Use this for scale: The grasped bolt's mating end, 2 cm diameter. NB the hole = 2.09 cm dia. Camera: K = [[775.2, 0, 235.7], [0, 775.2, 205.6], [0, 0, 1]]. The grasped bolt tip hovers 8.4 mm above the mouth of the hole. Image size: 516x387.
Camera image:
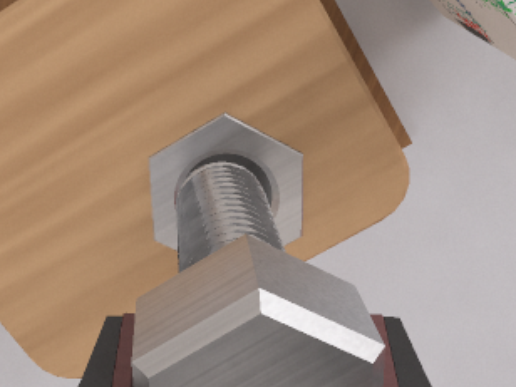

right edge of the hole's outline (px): (272, 199)
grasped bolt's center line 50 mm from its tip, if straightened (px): (219, 323)
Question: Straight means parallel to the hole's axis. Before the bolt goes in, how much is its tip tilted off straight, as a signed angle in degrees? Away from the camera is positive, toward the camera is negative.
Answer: +1.7°
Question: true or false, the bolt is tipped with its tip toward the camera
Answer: false
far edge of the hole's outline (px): (226, 240)
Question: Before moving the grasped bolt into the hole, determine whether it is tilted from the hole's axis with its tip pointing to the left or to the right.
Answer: left
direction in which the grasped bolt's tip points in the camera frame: [-0.08, -0.36, 0.93]
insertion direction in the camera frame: [-0.01, -0.38, 0.92]
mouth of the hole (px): (226, 199)
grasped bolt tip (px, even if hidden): (220, 203)
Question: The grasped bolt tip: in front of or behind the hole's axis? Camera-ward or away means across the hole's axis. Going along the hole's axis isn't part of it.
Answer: in front
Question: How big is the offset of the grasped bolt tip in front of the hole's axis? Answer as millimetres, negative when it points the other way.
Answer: +2.4
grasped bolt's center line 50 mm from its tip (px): (241, 315)
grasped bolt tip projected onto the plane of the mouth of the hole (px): (221, 189)
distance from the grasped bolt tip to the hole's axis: 2.8 mm
